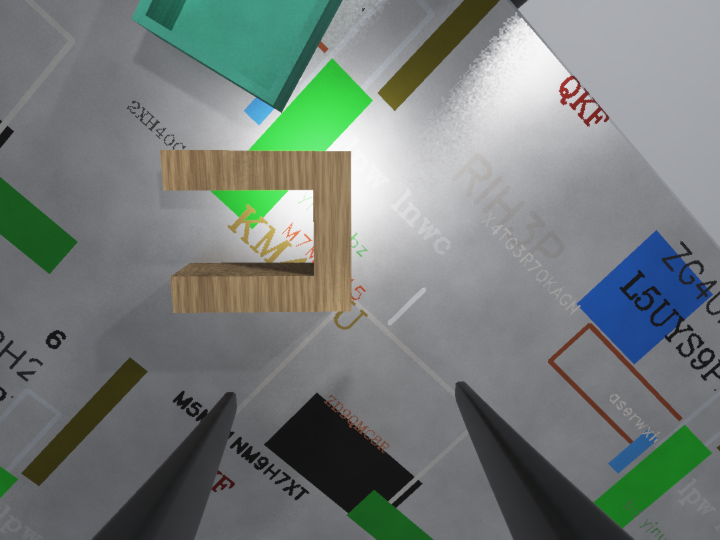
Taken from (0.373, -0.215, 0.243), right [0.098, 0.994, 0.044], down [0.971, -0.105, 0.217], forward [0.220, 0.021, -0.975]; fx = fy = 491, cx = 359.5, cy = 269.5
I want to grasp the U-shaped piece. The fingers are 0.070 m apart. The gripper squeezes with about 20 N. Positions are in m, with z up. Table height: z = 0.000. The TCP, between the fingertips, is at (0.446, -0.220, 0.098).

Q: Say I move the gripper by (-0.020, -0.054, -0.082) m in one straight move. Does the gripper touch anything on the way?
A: Yes.
